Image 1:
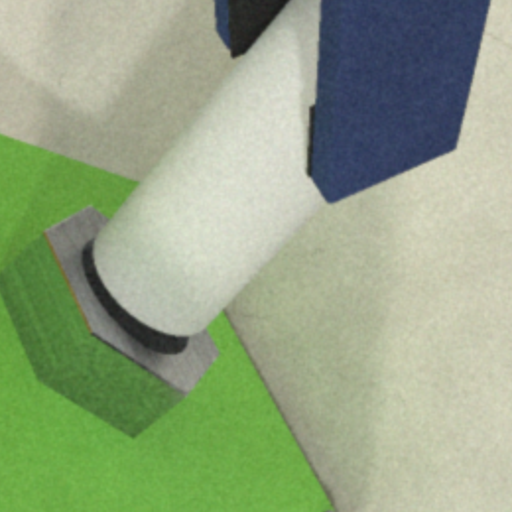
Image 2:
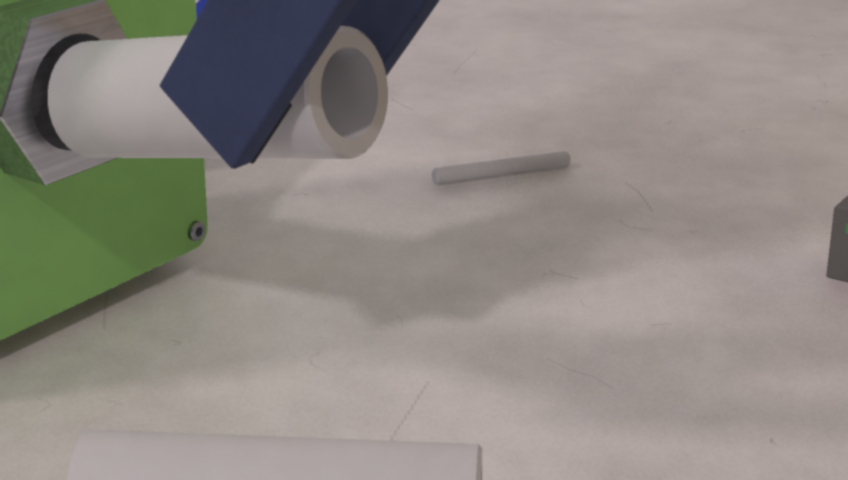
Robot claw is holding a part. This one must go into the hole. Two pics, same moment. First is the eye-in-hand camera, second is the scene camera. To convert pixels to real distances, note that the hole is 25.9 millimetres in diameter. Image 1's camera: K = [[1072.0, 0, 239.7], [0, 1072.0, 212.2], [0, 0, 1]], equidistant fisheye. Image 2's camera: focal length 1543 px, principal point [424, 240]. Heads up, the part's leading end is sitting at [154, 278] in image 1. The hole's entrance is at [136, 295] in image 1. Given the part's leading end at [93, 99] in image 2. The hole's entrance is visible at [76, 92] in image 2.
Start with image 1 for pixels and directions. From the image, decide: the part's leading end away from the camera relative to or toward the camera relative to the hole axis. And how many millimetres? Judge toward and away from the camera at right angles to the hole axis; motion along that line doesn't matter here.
Away, 1.4 mm
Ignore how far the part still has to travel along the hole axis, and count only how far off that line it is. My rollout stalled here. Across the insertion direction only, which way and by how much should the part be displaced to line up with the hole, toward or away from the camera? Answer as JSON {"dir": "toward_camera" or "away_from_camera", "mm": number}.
{"dir": "toward_camera", "mm": 1.4}
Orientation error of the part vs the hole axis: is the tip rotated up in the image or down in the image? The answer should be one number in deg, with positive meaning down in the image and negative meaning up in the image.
6
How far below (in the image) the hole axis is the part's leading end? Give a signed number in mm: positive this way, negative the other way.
-0.2
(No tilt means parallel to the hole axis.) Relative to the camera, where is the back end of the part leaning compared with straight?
Toward the camera
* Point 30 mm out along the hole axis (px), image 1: [257, 188]
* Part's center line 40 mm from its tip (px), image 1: [291, 122]
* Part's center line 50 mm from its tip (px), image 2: [264, 95]
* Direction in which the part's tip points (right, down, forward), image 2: [-0.81, -0.04, 0.59]
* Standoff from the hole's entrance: 4.1 mm
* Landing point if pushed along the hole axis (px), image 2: [80, 96]
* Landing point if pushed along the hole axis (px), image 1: [138, 292]
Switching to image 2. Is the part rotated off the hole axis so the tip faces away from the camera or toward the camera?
Away
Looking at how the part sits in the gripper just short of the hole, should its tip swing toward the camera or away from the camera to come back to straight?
Its tip should swing 5° toward the camera.
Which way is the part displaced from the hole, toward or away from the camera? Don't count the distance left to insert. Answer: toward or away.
away
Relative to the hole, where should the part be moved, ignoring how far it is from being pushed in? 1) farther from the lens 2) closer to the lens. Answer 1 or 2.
2
